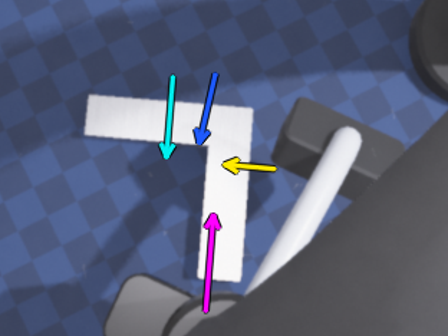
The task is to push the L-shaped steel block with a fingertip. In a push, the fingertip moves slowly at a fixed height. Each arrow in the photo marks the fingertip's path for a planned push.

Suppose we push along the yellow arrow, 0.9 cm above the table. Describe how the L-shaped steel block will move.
It slides along with almost no turn.
